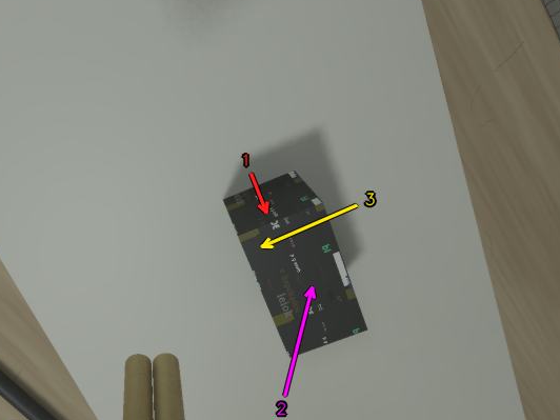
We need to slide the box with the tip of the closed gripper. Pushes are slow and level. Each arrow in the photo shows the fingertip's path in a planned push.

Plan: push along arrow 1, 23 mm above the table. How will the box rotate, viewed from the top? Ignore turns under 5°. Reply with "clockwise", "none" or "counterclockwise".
none
